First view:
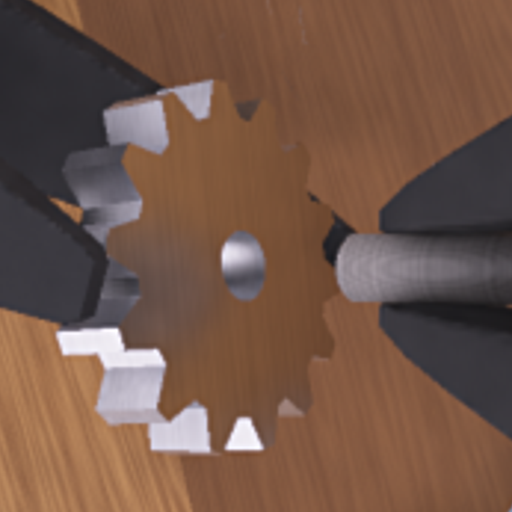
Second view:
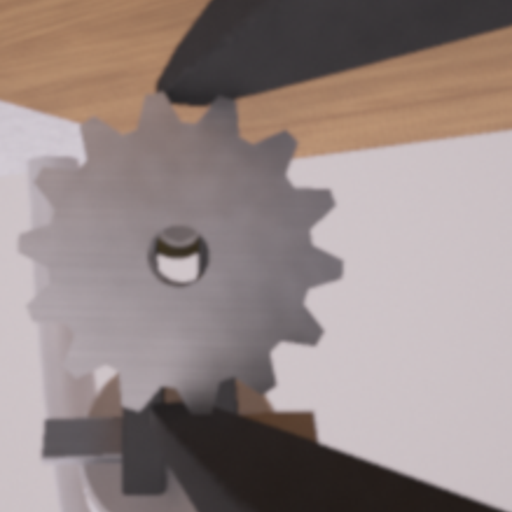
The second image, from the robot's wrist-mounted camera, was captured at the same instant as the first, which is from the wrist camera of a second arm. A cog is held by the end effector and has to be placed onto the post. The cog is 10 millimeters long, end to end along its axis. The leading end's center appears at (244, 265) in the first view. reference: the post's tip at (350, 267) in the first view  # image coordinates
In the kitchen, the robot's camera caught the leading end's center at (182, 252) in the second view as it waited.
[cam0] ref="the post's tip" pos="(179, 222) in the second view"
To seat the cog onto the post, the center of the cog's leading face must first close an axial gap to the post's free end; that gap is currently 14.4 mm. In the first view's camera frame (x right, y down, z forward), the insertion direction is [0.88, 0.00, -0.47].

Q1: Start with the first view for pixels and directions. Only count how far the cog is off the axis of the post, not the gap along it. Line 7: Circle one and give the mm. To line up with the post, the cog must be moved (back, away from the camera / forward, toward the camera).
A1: Back, away from the camera, 5.6 mm
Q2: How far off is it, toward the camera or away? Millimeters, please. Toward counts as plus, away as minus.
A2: +5.6 mm
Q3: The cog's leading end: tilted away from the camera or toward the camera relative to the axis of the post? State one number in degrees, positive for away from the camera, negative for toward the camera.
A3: +1
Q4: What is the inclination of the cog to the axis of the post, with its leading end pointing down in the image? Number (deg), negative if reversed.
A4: -5
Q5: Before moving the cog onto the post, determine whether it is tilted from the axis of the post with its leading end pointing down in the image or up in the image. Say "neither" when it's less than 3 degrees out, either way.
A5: up
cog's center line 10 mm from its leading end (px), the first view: (189, 271)
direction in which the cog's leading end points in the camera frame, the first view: [0.89, -0.09, -0.44]
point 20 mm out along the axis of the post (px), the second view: (181, 220)
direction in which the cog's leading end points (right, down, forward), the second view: [0.07, -0.06, 1.00]
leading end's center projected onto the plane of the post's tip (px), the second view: (181, 250)
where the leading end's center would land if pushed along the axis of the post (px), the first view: (329, 266)
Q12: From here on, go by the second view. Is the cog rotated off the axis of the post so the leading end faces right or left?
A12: right
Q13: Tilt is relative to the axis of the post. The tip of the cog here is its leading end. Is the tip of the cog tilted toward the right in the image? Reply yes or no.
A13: yes
